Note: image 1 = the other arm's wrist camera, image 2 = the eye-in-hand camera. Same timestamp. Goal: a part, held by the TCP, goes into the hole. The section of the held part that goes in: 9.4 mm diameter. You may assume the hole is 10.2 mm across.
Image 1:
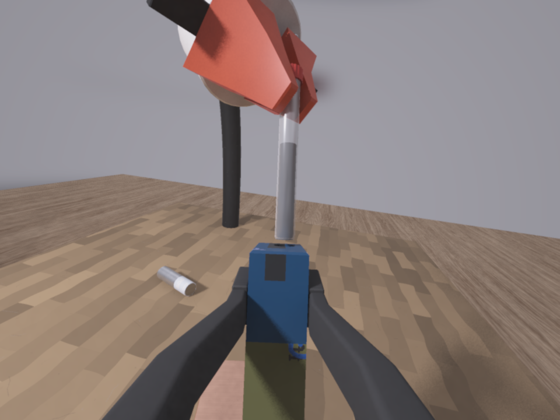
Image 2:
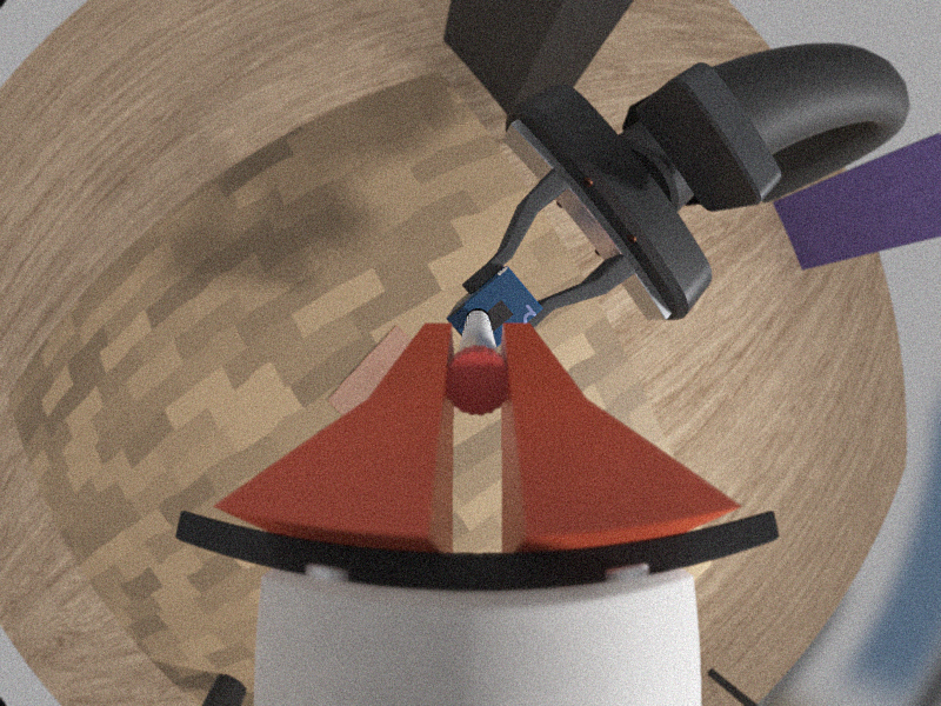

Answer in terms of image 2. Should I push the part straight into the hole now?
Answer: Yes. It's lined up and straight, so slide it straight in.
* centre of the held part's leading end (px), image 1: (284, 239)
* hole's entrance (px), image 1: (284, 245)
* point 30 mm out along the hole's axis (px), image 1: (286, 182)
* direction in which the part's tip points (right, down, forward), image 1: [-0.04, 1.00, -0.04]
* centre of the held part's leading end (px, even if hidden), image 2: (477, 321)
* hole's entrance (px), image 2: (477, 320)
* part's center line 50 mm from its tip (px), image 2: (477, 347)
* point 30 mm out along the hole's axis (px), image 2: (478, 333)
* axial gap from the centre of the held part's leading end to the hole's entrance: 2.8 mm
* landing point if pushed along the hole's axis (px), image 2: (477, 321)
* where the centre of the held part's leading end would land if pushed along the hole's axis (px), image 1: (284, 245)
